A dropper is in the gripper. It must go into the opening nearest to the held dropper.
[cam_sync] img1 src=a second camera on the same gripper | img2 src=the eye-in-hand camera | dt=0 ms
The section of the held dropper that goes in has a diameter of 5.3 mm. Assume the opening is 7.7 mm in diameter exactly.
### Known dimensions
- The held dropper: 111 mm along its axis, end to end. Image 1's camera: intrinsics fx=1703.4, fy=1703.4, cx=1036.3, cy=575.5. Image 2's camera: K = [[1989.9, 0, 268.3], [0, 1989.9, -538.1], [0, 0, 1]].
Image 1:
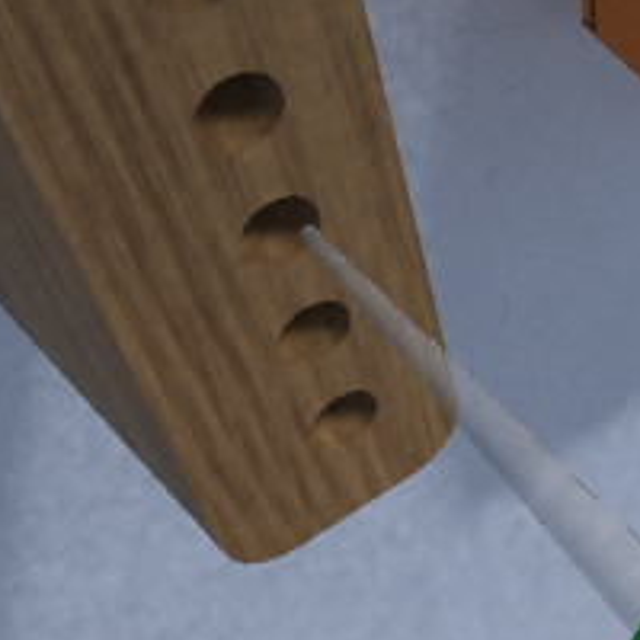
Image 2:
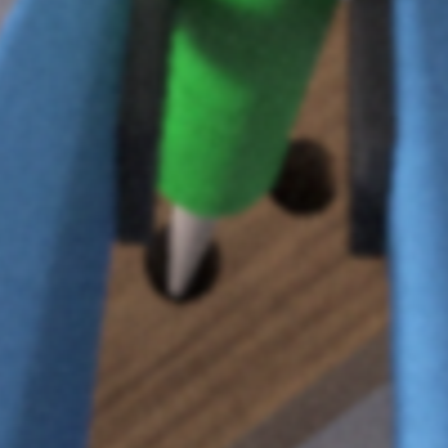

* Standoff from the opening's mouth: 15.2 mm
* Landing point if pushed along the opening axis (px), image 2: [179, 314]
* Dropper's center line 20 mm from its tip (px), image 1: [481, 417]
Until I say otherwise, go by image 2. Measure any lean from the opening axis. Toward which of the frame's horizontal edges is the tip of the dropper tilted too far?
Toward the bottom edge
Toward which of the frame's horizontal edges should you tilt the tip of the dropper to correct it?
Toward the top edge
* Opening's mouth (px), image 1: [239, 113]
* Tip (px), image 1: [305, 230]
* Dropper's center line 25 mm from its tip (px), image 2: [197, 212]
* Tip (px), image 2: [176, 288]
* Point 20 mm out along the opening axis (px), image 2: [178, 221]
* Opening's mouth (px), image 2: [182, 261]
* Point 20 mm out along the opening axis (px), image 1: [396, 270]
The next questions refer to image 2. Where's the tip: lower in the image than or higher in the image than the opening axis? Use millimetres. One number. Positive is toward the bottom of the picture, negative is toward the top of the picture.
4.7
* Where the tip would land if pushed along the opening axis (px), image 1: [185, 109]
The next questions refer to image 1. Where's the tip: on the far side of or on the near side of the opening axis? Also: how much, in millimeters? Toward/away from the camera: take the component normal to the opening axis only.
Near side, 3.9 mm
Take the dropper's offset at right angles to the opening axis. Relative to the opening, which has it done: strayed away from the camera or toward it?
toward
